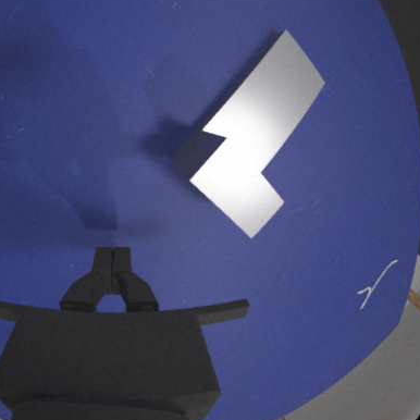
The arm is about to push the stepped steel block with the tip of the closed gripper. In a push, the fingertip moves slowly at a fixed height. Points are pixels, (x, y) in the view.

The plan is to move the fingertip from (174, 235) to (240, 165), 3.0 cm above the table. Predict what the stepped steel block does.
It slides along with almost no turn.
